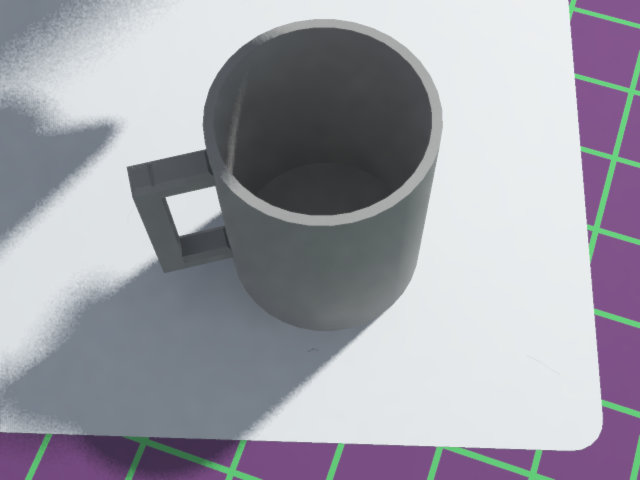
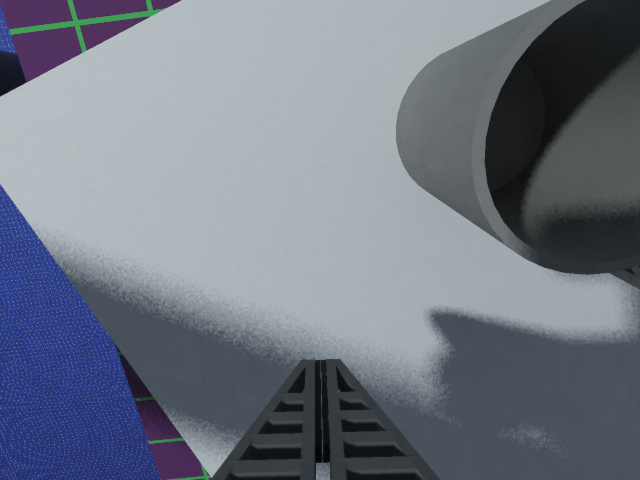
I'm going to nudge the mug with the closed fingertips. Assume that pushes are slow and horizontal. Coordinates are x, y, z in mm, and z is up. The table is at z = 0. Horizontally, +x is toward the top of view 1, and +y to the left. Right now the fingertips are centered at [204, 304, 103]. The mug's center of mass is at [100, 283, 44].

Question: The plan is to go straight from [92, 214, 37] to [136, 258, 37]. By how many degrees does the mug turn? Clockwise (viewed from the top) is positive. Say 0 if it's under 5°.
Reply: -30
